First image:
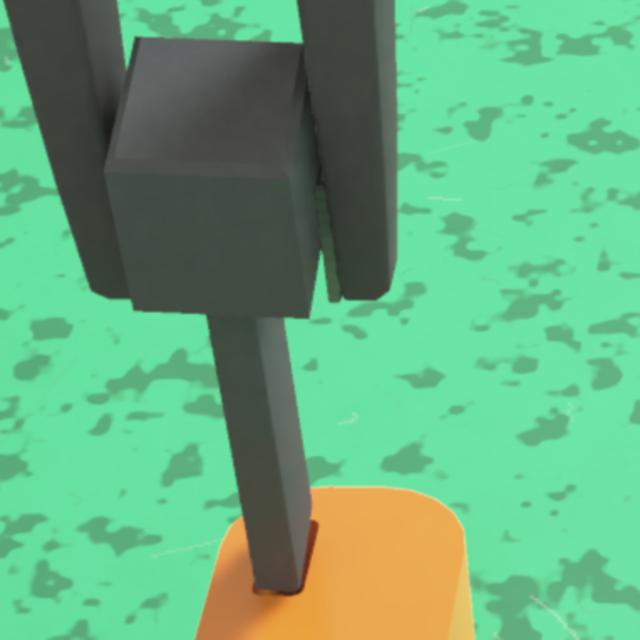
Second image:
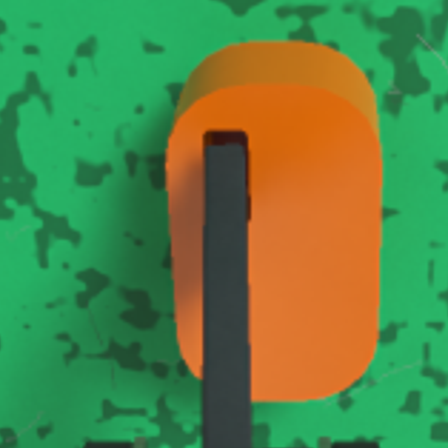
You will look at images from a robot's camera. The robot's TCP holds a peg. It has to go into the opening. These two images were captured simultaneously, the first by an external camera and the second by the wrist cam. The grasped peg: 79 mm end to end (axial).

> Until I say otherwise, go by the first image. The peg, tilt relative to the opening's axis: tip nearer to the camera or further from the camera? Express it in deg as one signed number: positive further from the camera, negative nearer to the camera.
+16

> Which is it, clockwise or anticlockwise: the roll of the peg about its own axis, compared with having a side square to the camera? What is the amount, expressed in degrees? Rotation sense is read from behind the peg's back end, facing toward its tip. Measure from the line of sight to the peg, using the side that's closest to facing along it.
16° clockwise
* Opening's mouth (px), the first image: (286, 556)
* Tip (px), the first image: (284, 544)
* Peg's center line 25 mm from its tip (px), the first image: (263, 418)
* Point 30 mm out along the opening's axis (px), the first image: (257, 356)
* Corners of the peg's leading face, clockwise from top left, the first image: (269, 497), (313, 499), (299, 591), (253, 589)
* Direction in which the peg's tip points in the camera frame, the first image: [0.02, 0.64, 0.77]
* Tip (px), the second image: (226, 184)
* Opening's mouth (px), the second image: (227, 178)
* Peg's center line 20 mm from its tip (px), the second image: (226, 284)
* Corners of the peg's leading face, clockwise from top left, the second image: (203, 145), (244, 144), (247, 221), (209, 222)
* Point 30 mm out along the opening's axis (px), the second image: (211, 279)
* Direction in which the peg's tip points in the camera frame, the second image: [-0.05, -0.73, 0.68]
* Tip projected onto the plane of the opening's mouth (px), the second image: (227, 178)
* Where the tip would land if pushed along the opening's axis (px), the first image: (286, 557)

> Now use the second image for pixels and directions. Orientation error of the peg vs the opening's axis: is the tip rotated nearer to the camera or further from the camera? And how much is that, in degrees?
15° nearer

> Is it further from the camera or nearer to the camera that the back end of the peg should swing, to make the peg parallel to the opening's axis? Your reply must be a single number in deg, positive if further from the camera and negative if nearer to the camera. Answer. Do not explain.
-15
